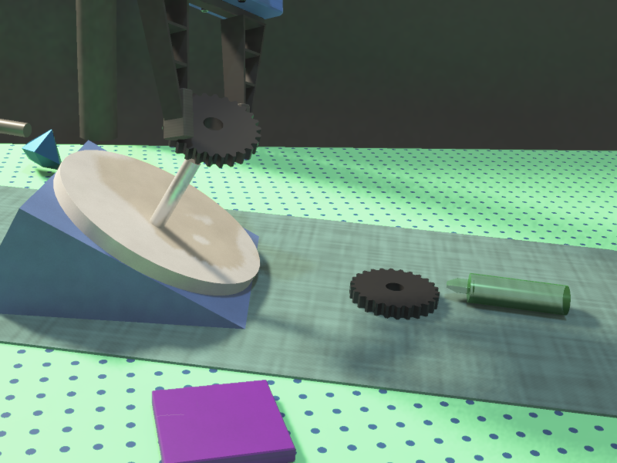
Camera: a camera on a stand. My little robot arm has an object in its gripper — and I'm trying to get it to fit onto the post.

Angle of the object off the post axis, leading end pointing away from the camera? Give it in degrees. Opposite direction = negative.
24.8

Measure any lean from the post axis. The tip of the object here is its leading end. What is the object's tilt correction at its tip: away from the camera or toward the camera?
The tip needs 24.8° toward the camera.

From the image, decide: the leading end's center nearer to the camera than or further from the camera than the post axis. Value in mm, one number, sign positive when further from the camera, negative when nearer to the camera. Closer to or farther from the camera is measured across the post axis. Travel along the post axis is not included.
1

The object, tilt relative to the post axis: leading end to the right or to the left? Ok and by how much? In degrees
13.8 degrees right

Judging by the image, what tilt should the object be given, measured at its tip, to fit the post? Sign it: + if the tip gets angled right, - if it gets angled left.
-13.8°
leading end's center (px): (211, 134)
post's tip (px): (193, 160)
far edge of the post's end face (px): (195, 158)
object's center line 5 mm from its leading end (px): (212, 128)
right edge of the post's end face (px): (200, 164)
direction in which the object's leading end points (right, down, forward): [-0.25, 0.67, 0.69]
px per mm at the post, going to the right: 1.7
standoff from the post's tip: 19 mm
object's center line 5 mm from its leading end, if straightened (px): (215, 127)
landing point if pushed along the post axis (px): (195, 160)
